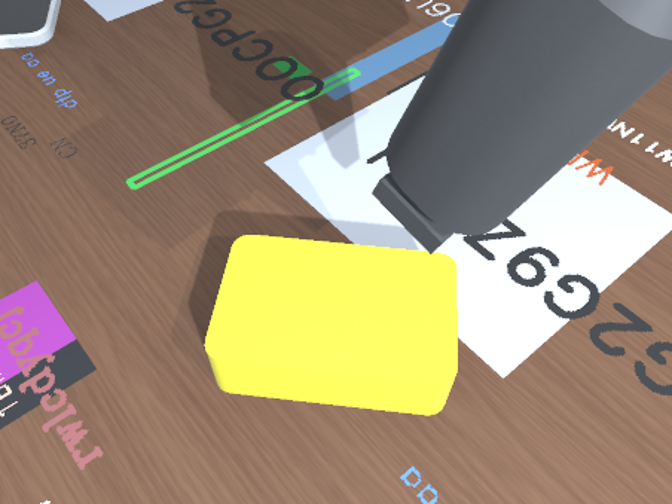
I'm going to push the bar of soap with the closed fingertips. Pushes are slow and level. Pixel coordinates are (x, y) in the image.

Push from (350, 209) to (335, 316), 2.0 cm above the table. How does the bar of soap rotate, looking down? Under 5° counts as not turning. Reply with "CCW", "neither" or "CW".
neither
